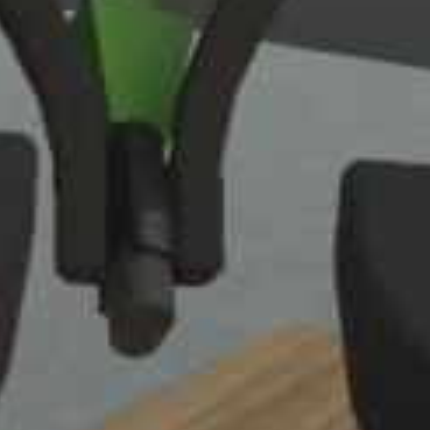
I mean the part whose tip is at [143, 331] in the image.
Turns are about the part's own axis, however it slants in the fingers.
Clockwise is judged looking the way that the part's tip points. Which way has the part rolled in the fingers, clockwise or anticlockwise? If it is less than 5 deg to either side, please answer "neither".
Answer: Anticlockwise

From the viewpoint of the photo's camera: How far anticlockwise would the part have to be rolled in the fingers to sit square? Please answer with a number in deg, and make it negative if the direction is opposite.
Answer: 21.2

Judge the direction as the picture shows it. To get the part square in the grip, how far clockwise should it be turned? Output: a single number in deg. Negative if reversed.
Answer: -21.2

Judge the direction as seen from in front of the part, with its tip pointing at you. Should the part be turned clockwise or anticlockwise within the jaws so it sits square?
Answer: Anticlockwise
